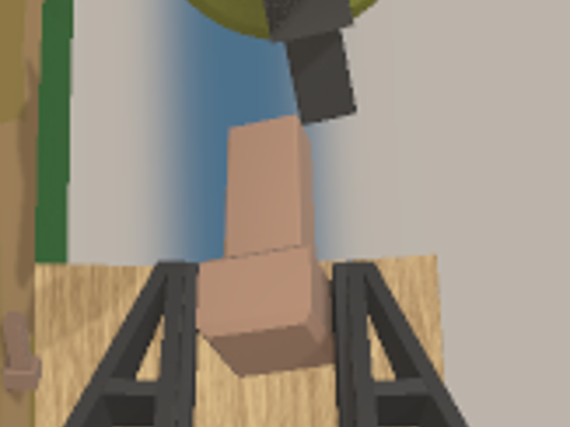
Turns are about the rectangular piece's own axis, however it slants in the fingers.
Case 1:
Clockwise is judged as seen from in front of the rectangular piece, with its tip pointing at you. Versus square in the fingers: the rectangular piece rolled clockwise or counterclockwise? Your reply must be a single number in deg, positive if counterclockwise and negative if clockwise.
-18

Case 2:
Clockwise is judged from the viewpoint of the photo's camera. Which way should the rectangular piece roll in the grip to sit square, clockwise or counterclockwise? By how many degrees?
clockwise, 18 degrees

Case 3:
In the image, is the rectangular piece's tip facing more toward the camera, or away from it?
away

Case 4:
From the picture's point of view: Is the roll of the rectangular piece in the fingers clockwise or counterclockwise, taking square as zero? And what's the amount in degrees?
counterclockwise, 18 degrees
